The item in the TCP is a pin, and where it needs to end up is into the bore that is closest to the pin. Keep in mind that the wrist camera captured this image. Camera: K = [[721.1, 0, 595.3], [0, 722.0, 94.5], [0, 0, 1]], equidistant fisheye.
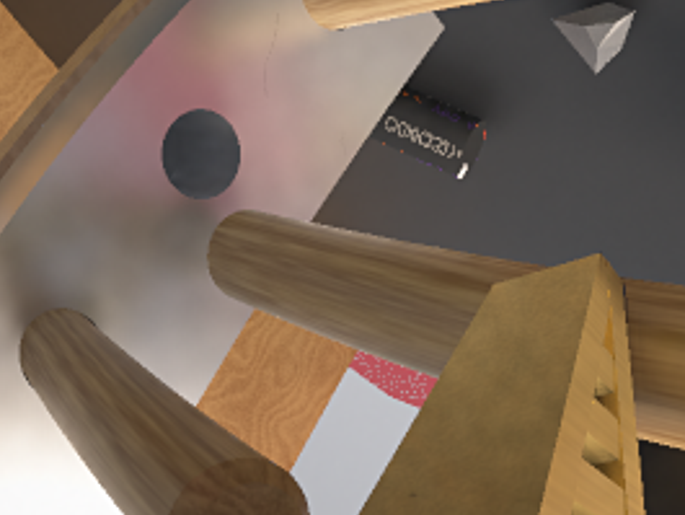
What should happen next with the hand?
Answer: Tilt the pin's tail end 2° closer to the camera, pivoting on its tip. Move the pin 13.6 mm up in the image and 5.1 mm closer to the camera. Then slide it straight in.
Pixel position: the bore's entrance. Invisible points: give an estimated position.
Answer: [202, 154]
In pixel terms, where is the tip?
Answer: [242, 253]
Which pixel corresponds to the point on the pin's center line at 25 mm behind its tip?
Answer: [340, 284]
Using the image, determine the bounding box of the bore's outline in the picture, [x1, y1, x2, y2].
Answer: [161, 109, 240, 199]
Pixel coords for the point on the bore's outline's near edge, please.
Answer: [162, 144]
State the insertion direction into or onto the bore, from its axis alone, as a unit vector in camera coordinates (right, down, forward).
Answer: [-0.82, 0.04, 0.58]
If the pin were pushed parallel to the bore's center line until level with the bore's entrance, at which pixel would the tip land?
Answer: [217, 246]
